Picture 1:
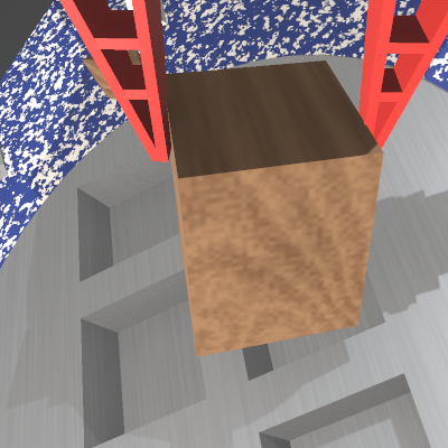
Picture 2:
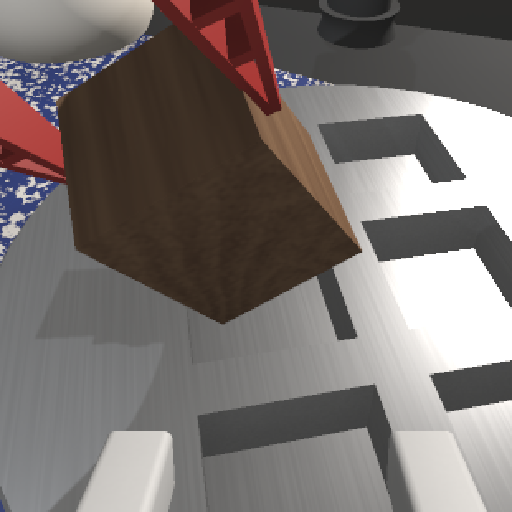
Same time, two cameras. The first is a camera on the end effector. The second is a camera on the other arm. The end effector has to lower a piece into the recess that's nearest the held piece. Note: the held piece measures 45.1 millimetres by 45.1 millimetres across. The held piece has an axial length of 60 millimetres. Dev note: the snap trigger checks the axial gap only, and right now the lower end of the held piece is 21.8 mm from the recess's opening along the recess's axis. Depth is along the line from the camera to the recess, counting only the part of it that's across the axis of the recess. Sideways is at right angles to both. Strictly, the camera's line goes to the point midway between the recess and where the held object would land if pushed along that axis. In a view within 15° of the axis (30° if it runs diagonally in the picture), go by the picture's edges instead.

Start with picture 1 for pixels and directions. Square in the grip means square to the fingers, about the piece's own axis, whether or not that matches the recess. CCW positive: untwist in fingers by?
-12°
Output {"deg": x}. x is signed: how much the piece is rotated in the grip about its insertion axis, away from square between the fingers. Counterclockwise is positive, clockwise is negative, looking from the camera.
{"deg": 12}
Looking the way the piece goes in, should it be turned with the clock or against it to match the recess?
With it
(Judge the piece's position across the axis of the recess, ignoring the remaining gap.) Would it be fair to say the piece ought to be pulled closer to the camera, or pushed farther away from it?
pushed
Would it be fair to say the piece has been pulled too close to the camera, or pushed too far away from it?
pulled
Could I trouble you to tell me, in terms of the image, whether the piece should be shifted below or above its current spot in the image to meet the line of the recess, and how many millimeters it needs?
Above, 5.2 mm
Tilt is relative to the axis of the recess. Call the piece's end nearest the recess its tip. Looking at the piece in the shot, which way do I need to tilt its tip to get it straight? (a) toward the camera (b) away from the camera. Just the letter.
a
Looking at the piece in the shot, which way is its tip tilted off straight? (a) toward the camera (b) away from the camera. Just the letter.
b
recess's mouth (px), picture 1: (296, 283)
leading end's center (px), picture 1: (263, 279)
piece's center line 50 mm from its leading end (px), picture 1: (263, 144)
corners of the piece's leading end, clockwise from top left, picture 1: (180, 239), (314, 218), (358, 325), (196, 357)
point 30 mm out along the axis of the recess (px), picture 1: (255, 251)
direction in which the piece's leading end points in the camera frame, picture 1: [-0.04, 0.81, 0.58]
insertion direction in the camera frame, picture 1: [0.40, 0.49, 0.77]
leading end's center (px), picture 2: (267, 224)
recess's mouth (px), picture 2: (262, 287)
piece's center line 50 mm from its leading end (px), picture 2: (171, 140)
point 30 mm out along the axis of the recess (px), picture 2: (261, 216)
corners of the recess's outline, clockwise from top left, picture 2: (179, 245), (317, 227), (358, 337), (192, 364)
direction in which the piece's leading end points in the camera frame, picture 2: [0.43, 0.42, 0.80]
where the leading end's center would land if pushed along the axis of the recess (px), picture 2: (267, 274)
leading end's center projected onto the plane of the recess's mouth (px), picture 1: (292, 300)
